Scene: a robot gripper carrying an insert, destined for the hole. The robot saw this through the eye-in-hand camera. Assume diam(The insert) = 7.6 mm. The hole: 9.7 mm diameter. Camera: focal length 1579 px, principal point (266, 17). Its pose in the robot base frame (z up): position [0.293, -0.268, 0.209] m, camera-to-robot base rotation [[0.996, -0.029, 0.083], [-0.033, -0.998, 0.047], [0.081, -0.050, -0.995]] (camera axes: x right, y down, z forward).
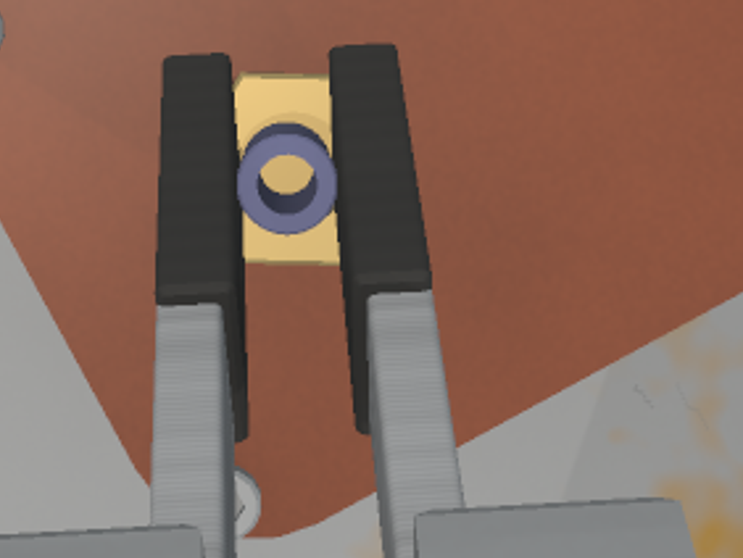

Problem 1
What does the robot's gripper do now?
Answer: It's lined up and straight, so push it straight in.
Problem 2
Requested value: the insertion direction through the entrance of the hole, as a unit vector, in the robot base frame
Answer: [0.09, 0.05, -0.99]
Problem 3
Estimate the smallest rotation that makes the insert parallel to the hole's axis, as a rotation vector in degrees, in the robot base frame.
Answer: [0, 0, 0]
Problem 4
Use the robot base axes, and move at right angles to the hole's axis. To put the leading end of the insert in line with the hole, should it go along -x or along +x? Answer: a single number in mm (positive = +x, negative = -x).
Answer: 0.6
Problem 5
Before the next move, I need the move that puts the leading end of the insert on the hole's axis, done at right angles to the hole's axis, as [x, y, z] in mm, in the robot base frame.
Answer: [0.6, -0.4, 0.0]
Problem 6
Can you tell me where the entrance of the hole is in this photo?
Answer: (293, 169)
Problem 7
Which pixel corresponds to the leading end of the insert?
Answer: (286, 167)
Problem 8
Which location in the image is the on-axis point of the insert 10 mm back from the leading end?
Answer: (286, 178)
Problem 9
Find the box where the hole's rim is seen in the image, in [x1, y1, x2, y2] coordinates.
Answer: [236, 112, 350, 226]
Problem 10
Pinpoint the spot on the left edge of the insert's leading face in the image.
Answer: (241, 167)
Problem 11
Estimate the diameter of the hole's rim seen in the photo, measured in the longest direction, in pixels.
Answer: 115 px
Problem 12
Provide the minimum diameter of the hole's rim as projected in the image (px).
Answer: 114 px
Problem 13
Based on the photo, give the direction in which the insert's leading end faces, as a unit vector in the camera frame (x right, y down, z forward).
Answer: [0.01, 0.00, 1.00]
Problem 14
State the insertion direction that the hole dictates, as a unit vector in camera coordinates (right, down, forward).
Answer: [0.01, 0.00, 1.00]
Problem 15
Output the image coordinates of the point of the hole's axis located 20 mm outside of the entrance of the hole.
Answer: (295, 196)
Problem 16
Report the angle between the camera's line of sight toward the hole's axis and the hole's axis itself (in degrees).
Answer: 5.5°
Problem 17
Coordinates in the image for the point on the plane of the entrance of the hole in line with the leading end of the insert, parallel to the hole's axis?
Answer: (286, 165)
